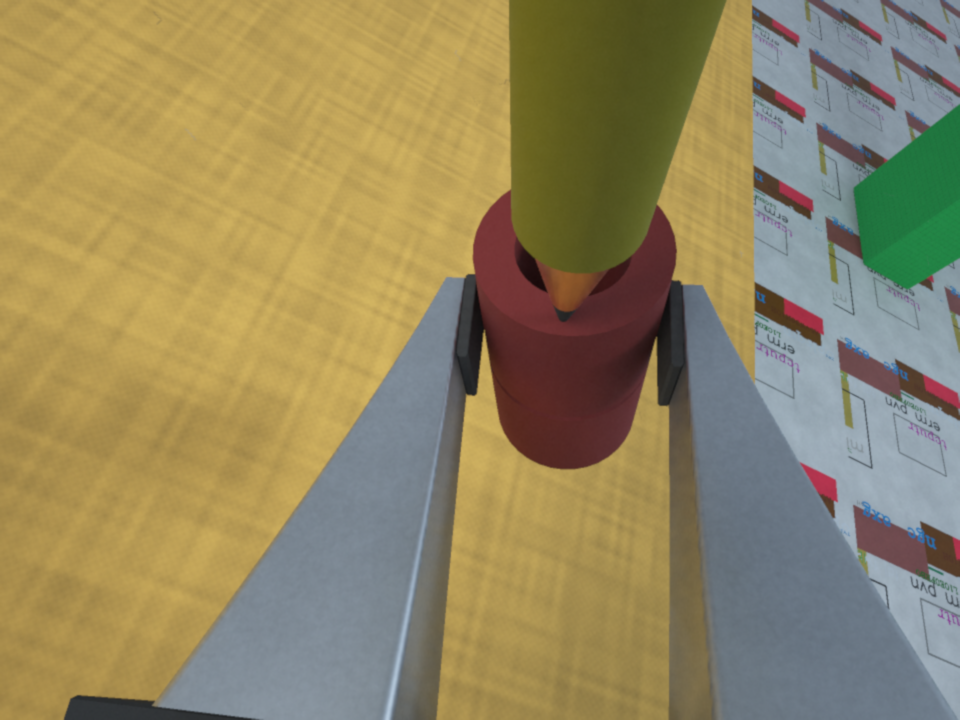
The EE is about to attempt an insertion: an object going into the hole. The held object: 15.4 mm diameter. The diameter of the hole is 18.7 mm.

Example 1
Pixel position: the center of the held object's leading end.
(563, 317)
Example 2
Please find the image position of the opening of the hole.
(572, 247)
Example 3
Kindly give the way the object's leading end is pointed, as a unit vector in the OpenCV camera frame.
[0.06, 0.34, 0.94]
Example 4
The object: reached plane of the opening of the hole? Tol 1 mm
yes
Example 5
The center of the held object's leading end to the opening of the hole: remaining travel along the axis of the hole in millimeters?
0.3 mm
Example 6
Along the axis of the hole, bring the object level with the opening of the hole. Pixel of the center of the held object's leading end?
(563, 318)
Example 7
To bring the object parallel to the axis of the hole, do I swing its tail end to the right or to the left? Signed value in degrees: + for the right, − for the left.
-3
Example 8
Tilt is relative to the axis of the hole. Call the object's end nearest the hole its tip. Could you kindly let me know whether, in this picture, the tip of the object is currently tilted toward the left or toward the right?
The tip is tilted toward the left.
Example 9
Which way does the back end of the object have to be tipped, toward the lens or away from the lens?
Away from the lens
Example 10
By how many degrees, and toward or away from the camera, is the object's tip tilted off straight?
7 degrees, away from the camera.
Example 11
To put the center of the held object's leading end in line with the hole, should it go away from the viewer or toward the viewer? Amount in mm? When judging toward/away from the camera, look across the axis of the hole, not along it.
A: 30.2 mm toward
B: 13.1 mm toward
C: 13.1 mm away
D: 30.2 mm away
C
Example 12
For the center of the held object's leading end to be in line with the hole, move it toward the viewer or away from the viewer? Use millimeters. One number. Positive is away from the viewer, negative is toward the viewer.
13.1
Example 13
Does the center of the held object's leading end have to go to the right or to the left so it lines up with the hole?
right
